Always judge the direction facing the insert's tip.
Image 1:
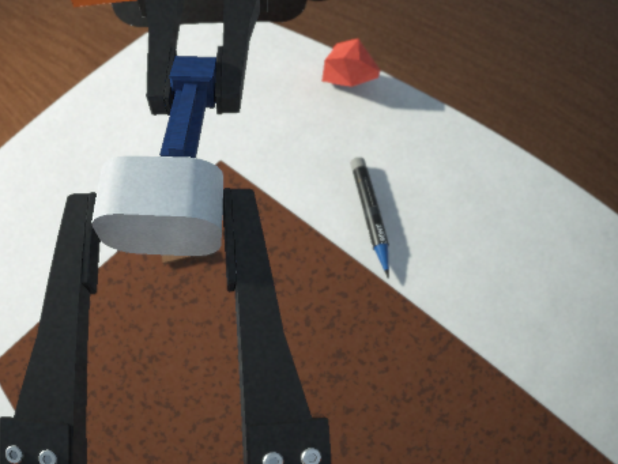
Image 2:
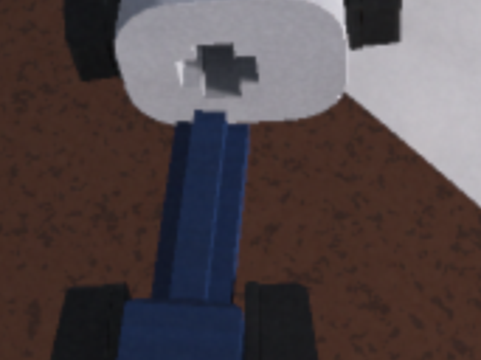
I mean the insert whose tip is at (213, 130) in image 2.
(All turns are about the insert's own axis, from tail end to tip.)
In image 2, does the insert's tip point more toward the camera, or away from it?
Away
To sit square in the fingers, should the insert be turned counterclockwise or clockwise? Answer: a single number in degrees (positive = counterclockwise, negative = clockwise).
1
